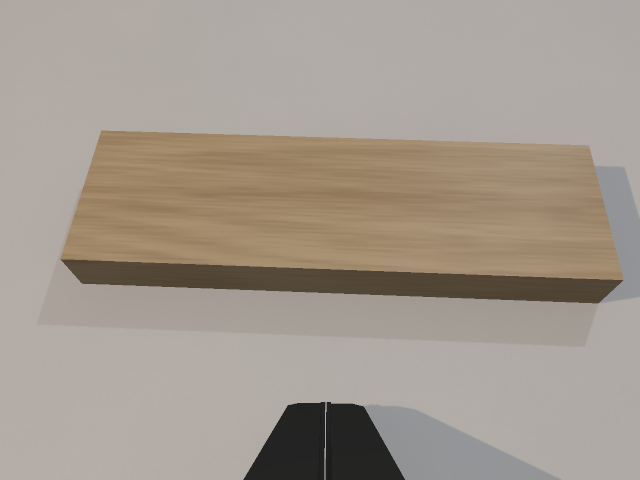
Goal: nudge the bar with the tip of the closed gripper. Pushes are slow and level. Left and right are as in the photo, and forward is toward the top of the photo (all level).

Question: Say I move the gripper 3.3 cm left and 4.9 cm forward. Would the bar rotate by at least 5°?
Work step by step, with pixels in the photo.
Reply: The push goes from (325, 410) to (185, 204).
In the photo, it goes mostly up.
The center of mass is at (339, 213).
The push's line passes left of the center of mass.
Pushing up, left of the center of mass, turns it clockwise.
Answer: Yes.

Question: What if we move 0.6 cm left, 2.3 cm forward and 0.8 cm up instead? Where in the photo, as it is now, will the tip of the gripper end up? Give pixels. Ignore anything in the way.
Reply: (294, 287)

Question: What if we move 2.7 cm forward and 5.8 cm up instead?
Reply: (325, 97)

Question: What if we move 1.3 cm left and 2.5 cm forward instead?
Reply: (264, 295)
